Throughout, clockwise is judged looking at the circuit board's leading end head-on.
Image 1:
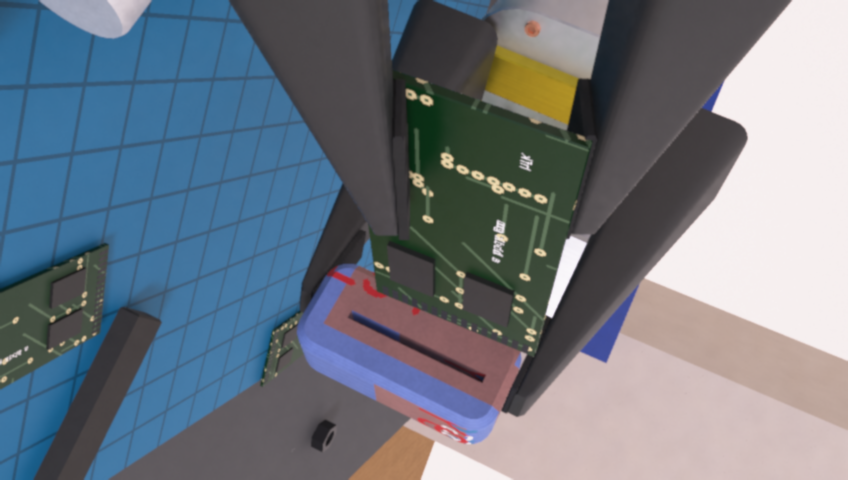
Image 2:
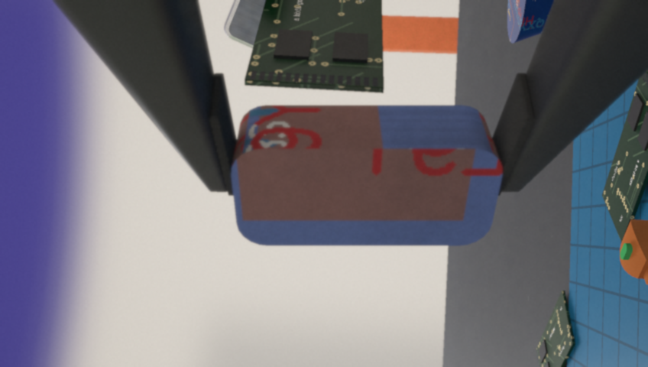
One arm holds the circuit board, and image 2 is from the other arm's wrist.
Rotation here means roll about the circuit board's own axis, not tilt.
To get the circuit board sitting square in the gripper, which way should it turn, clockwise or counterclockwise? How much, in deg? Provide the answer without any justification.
Clockwise, 25°
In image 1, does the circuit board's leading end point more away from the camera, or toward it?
Away
